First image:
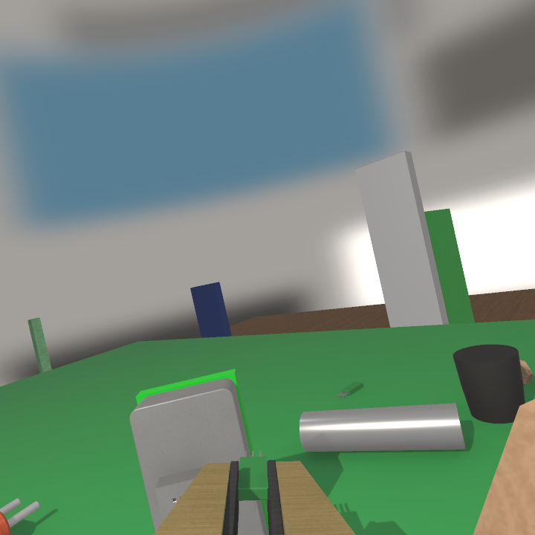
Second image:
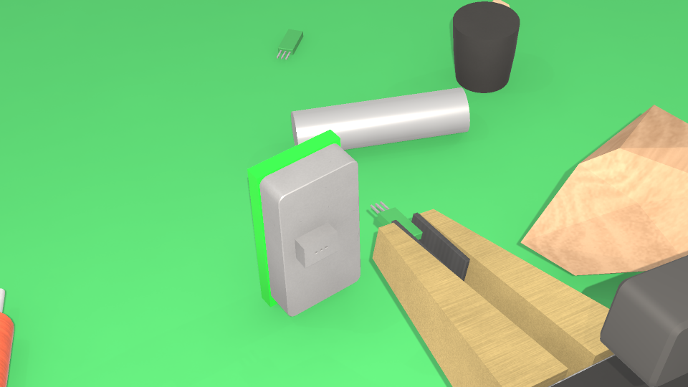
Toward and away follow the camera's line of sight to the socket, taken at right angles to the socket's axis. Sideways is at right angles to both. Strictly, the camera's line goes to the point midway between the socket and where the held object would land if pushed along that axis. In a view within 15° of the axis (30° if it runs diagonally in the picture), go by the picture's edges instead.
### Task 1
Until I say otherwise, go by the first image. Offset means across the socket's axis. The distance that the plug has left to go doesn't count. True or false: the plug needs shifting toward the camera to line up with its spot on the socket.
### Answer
False

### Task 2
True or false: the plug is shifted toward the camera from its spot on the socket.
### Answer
True

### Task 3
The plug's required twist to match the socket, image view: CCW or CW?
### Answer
CCW

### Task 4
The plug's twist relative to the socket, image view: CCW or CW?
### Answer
CW

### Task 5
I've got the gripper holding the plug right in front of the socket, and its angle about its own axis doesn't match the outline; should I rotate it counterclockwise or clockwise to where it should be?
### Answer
Rotate it 12.5° counterclockwise.

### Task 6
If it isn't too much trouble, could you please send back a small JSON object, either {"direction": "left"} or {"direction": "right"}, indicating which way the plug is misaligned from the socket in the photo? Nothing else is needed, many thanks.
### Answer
{"direction": "right"}

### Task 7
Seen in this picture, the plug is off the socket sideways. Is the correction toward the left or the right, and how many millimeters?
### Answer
Toward the left, 22 mm
